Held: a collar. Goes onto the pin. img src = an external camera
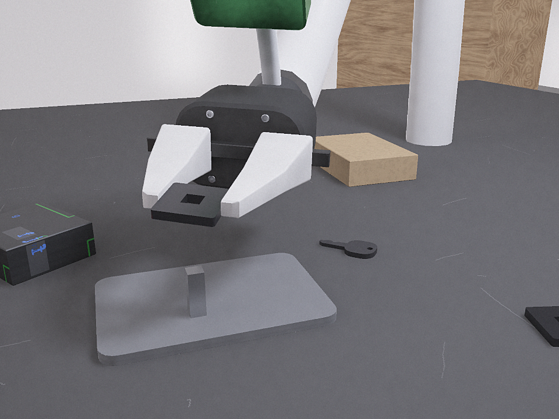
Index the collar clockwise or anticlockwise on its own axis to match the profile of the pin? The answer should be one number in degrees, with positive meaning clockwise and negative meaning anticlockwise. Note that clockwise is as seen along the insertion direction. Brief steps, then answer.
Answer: Across its bottom, its midline runs from [163, 204] to [224, 212]
Matched to the pin, that would run from [161, 212] to [224, 204]
So it's rolled about 30° clockwise
Answer: -30
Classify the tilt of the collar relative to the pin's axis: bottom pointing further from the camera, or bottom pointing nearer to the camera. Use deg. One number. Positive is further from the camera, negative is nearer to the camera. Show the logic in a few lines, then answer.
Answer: Bottom at [193, 208]
10 mm back along its center line: [192, 189]
If it were straight, that would be at [192, 188]
The difference has a component of 0.9 px nearer to the camera
At about 0.66 px/mm, that's 0.9 / 0.66 = 1.4 mm
Its rear end leans asin(1.4 / 10) = 8° that way, so its bottom points further from the camera
Answer: 8
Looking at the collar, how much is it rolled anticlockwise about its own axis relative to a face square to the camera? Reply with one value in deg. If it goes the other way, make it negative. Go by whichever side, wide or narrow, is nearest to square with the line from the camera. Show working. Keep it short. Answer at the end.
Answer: Across its bottom, its midline runs from [163, 204] to [224, 212]
Square to the camera, that would run from [160, 209] to [225, 206]
So it's rolled about 20° clockwise
Answer: -20
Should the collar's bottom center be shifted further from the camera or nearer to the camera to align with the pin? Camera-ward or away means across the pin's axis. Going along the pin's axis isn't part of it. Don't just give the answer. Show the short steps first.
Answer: Bottom at [193, 208], pin at [194, 270]
Gap along the axis ≈ 37.7 mm
Pushed straight on, it lands at [197, 278]
Its miss has a component of 8.3 px nearer to the camera
Scale that way ≈ 0.89 px/mm
Offset = 8.3 / 0.89 = 9.3 mm
Answer: further
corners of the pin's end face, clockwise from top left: [184, 267], [201, 265], [204, 272], [187, 275]
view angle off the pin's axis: 63°
